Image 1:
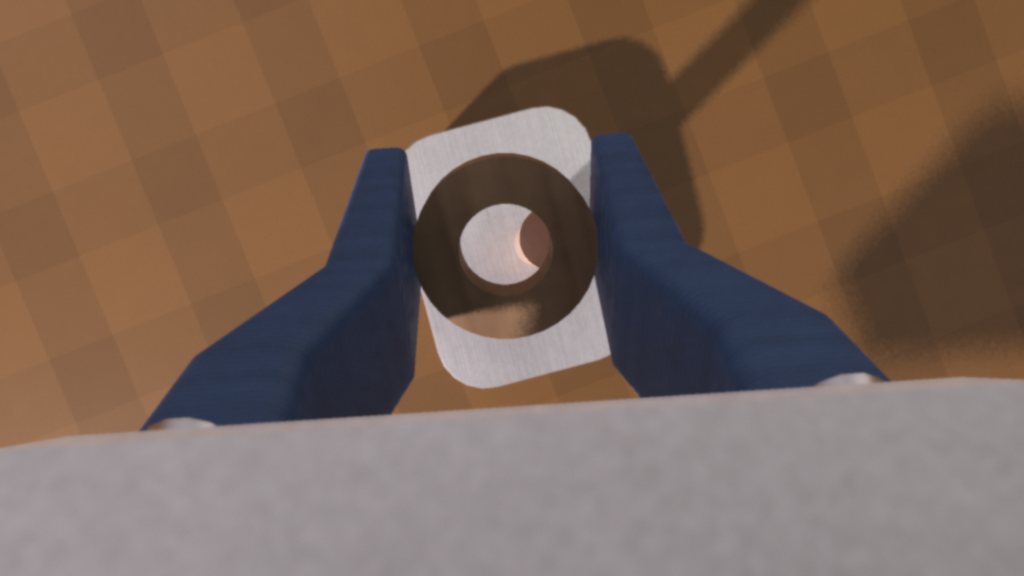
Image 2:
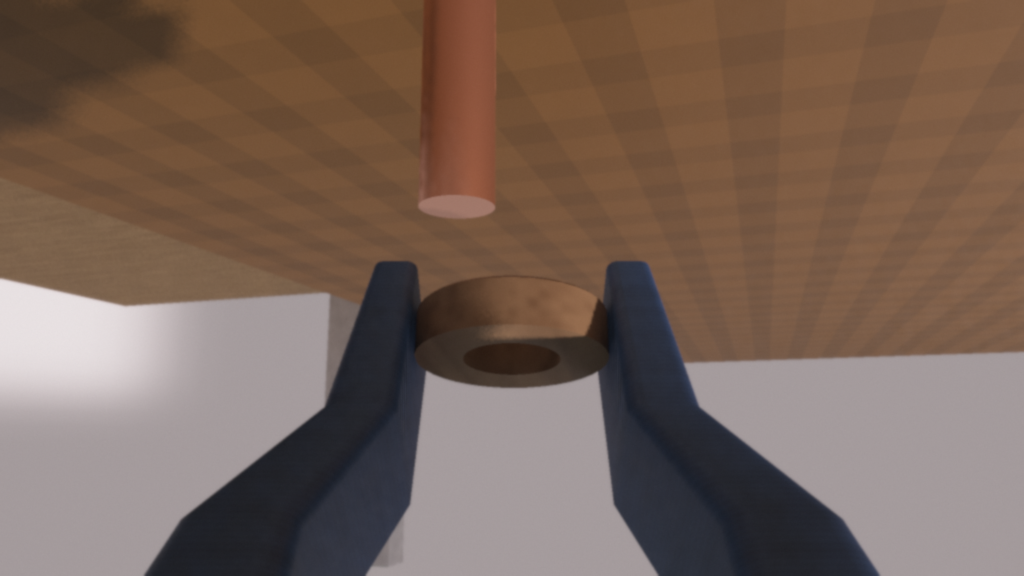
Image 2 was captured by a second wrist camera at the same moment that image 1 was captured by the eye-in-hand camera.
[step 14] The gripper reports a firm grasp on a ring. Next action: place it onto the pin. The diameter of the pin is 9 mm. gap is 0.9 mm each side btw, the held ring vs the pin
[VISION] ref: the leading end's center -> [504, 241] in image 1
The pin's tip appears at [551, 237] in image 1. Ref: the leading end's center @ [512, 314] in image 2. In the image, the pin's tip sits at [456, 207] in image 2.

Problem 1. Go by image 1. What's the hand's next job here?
Tilt the ring's rear end 12° toward the top of the picture, pivoting on its leading end. Move the ring 6 mm to the right and 1 mm toward the top of the picture. Then guide it straight on.
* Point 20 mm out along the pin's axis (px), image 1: [562, 233]
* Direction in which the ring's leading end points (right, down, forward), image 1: [-0.03, -0.26, 0.97]
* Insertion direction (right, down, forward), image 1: [-0.01, -0.04, 1.00]
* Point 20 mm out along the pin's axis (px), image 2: [454, 379]
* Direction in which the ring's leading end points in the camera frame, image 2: [0.01, -0.91, 0.41]
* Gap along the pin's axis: 13 mm
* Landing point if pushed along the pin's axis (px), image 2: [512, 206]
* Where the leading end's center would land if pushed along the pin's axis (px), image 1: [505, 243]
